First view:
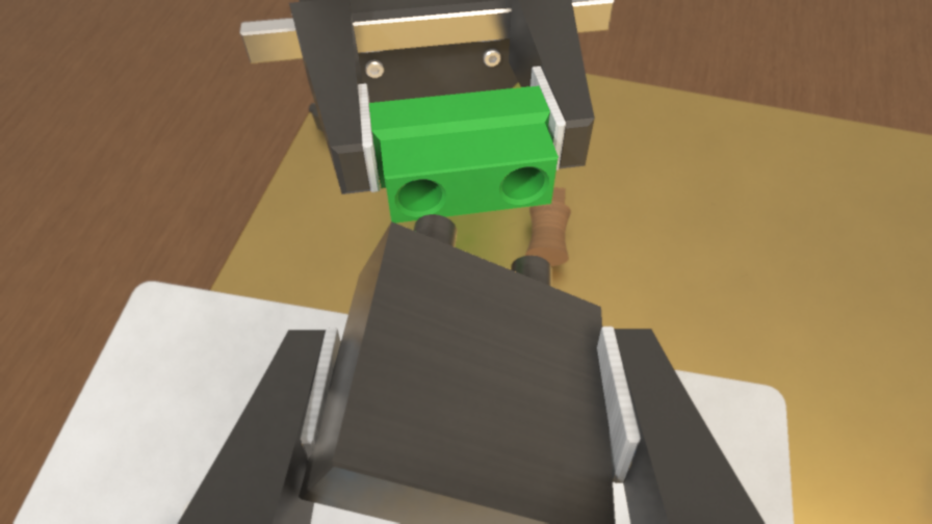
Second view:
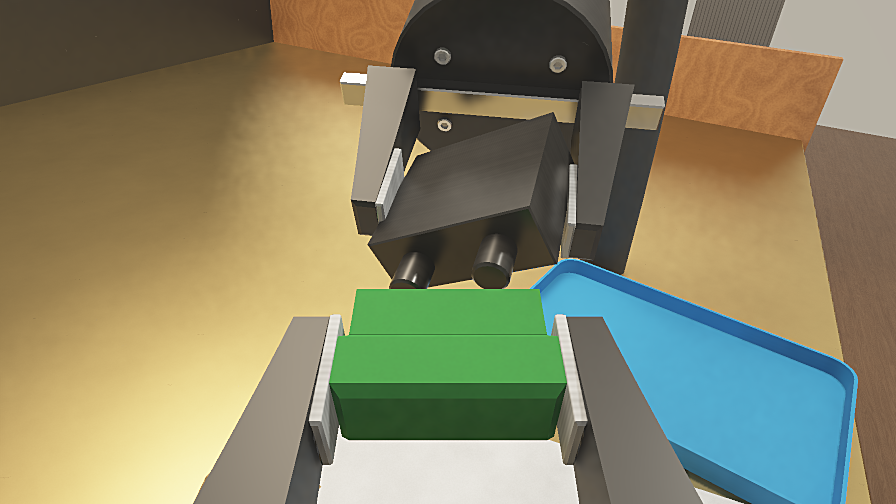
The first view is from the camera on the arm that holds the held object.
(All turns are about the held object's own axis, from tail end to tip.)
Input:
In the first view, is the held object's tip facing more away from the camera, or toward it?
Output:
Away

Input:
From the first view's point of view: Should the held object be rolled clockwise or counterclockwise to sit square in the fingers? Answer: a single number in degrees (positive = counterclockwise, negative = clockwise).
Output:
27

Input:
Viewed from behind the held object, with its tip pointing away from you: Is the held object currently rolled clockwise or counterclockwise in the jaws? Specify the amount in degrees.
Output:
27° clockwise
